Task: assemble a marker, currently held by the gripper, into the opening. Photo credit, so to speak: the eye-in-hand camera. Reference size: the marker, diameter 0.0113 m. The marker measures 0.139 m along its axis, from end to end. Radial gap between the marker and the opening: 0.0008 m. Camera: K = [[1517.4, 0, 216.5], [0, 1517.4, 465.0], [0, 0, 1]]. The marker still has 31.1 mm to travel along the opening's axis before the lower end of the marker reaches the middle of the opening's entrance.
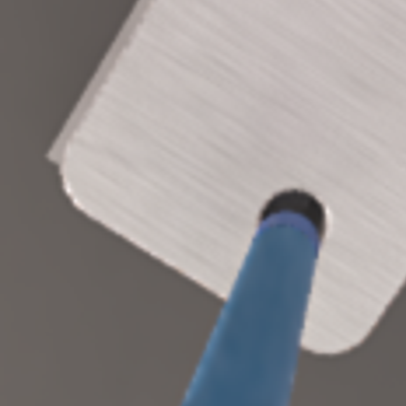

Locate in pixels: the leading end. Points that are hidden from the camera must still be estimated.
[286, 244]
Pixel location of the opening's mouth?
[294, 224]
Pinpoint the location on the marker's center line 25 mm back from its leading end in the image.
[277, 274]
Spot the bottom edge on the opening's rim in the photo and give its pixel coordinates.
[293, 257]
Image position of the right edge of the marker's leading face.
[314, 244]
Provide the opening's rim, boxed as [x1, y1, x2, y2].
[260, 190, 327, 257]
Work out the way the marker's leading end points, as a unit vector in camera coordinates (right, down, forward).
[0.10, -0.33, 0.94]
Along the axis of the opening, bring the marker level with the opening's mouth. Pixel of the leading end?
[279, 211]
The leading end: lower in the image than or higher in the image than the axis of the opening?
Higher
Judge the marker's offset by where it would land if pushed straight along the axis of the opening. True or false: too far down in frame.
False
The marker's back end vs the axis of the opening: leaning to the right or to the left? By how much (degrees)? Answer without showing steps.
5.8° left
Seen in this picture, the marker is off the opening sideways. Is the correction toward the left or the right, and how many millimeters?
Toward the right, 2.8 mm
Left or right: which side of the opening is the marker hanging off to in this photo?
left
